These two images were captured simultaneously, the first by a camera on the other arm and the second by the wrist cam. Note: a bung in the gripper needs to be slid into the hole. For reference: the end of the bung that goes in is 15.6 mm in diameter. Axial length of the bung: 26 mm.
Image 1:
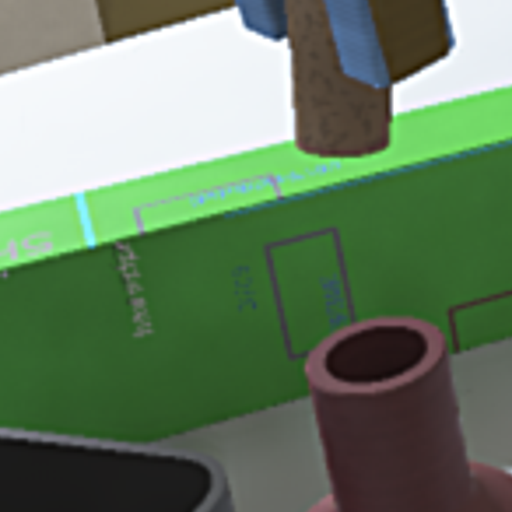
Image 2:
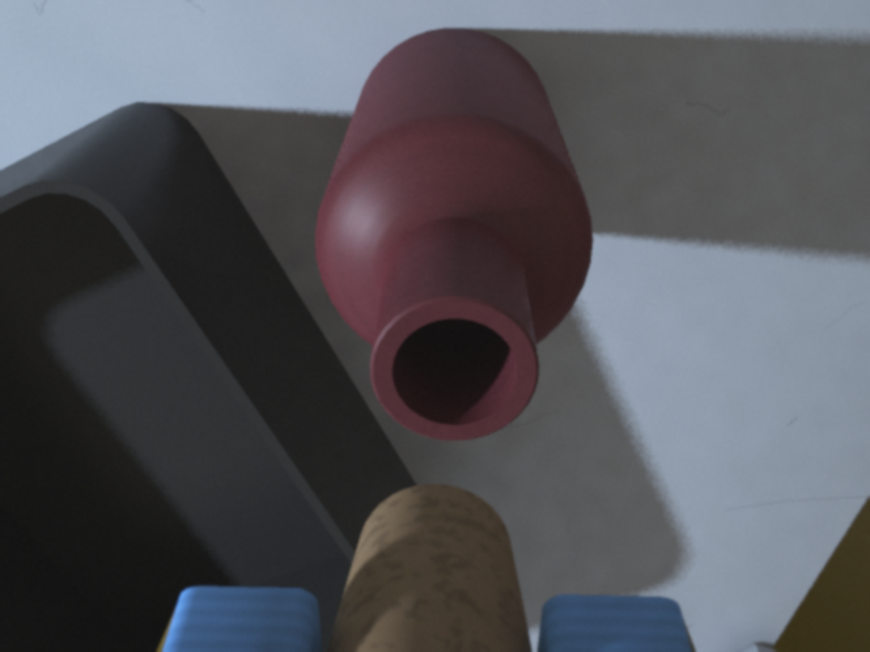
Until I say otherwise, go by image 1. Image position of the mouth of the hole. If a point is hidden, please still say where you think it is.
(376, 353)

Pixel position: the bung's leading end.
(342, 142)

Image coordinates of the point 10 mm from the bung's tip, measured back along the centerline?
(342, 80)

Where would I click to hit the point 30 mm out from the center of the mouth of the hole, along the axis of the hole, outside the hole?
(344, 191)

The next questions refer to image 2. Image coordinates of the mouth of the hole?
(454, 373)

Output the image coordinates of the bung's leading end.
(435, 553)

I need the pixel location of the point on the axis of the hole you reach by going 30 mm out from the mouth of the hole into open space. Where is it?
(455, 526)

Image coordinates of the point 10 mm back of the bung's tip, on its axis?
(432, 616)

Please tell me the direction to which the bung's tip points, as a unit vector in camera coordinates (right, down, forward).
[0.02, -0.28, 0.96]

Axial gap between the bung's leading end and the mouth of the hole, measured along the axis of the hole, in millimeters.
36.7 mm

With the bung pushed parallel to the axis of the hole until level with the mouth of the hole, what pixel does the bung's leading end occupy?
(439, 356)

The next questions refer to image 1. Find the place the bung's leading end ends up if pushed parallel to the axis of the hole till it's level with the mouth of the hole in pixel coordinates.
(381, 342)

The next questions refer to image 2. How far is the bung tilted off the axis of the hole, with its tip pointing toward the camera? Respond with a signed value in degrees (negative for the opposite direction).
-12

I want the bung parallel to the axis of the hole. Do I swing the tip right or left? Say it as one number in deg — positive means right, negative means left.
0

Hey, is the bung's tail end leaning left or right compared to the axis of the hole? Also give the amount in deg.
0°

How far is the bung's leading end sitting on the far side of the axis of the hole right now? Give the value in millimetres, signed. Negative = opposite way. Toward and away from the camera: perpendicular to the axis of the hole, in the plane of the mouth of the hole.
-2.6

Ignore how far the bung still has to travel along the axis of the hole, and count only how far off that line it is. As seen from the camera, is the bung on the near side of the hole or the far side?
near

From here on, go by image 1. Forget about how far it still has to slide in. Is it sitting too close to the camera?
No

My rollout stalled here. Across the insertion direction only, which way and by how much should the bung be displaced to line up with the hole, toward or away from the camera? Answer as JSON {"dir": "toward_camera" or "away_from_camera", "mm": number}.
{"dir": "toward_camera", "mm": 3.0}
